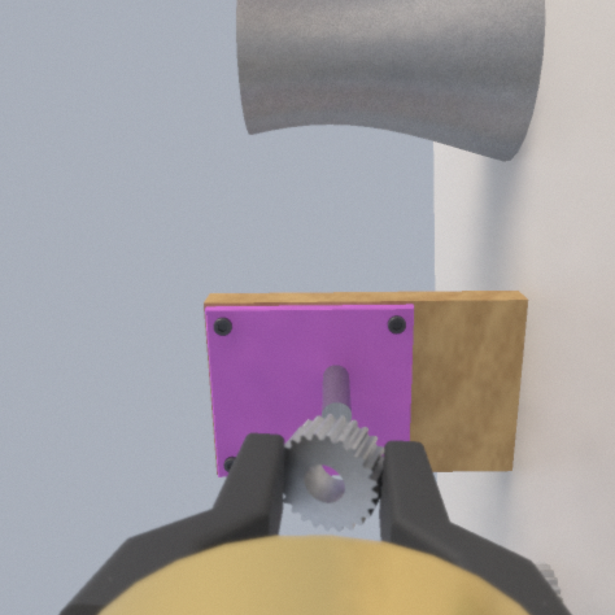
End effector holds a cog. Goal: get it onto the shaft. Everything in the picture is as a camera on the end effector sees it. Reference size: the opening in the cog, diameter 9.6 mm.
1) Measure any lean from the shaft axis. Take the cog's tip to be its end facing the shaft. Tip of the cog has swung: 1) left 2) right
2

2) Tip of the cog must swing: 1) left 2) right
1
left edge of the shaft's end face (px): (321, 416)
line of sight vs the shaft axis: 27 degrees
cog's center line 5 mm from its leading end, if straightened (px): (339, 473)
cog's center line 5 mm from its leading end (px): (331, 472)

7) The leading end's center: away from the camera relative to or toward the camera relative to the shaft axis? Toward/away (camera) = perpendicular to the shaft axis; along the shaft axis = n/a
toward

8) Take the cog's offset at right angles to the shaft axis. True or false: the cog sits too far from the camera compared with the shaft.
False
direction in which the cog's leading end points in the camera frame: [0.34, -0.31, 0.89]
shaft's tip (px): (336, 416)
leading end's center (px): (339, 461)
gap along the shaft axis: 32 mm
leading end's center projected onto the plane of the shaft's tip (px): (337, 401)
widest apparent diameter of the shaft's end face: 30 px
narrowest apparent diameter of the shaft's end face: 27 px

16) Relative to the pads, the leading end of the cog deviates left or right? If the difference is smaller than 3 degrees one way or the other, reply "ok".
right
